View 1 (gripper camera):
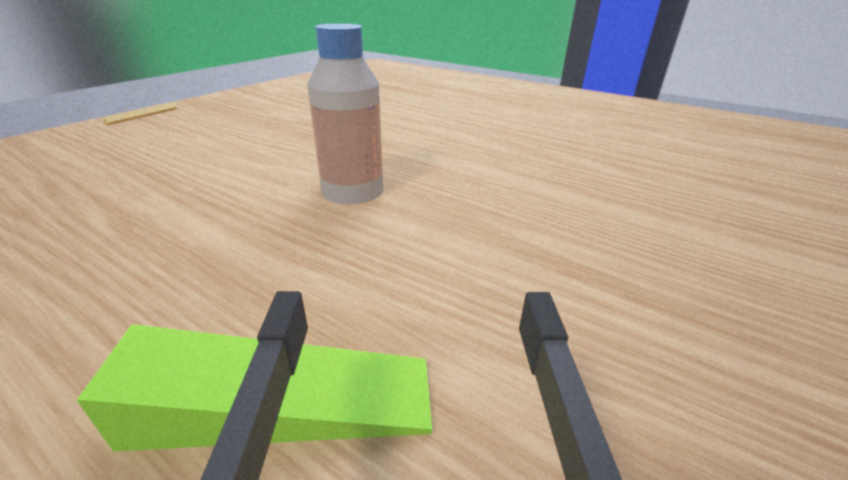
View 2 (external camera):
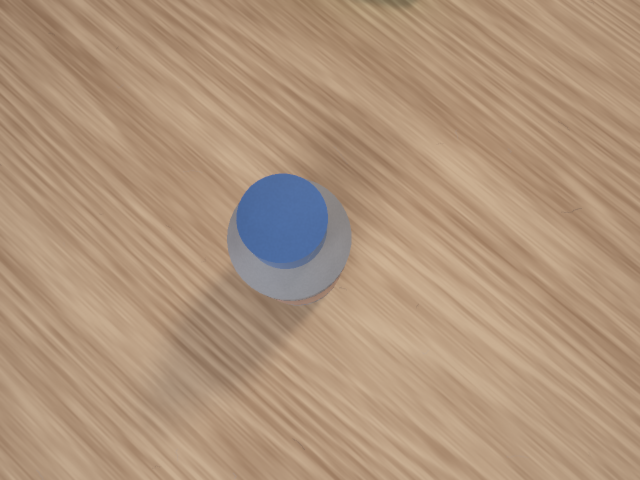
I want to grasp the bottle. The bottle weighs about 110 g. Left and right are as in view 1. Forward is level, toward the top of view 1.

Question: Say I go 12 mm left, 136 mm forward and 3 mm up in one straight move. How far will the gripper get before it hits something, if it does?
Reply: All the way
